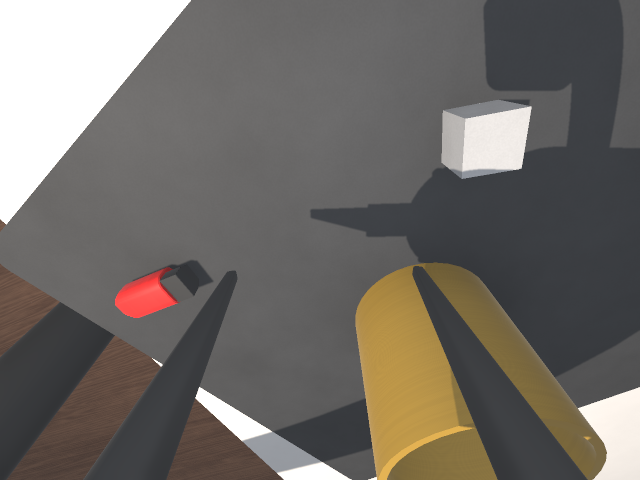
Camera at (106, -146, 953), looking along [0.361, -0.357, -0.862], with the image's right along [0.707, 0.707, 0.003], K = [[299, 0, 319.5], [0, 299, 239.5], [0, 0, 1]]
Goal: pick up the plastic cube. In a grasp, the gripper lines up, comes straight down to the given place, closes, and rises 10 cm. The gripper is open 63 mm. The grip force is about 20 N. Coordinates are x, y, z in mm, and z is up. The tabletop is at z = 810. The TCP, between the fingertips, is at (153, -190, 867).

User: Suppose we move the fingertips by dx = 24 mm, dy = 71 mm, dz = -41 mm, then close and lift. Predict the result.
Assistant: It's held firmly, and lifts cleanly.
